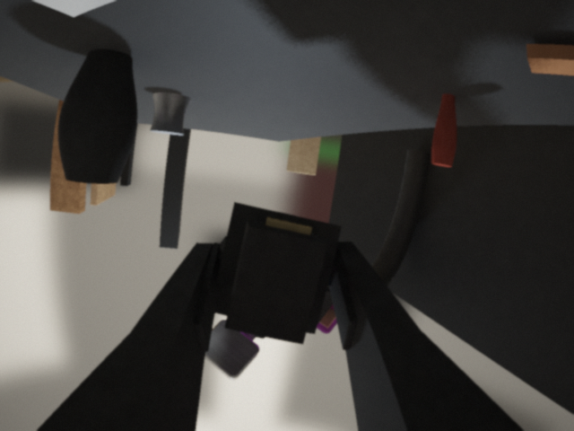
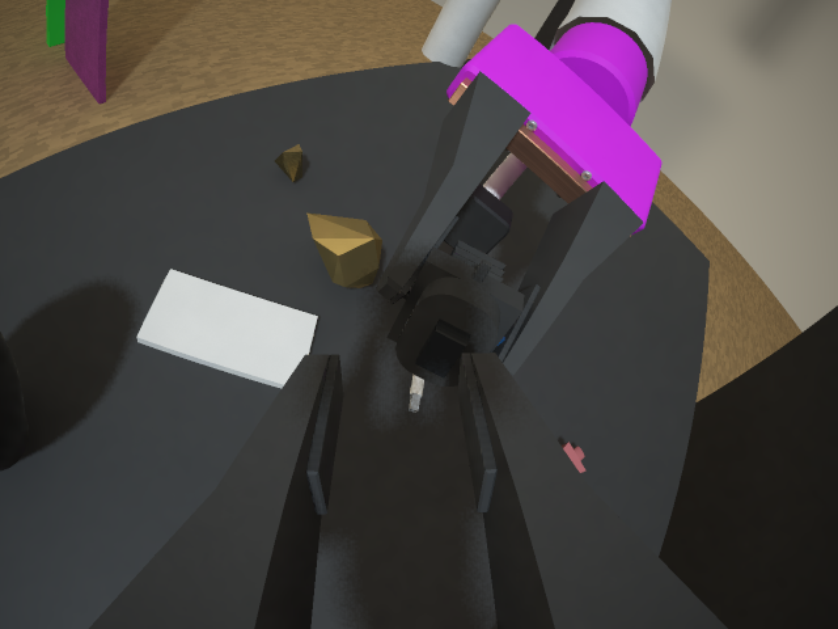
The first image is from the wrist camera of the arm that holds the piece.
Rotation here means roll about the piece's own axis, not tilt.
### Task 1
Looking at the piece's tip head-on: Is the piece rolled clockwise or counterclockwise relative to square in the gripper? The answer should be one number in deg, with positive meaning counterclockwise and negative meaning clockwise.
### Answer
13

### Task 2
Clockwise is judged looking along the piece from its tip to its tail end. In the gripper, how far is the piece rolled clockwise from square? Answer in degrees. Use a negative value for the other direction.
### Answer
-13

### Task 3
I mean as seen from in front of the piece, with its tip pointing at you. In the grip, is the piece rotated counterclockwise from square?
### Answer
yes

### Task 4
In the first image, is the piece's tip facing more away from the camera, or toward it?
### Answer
away
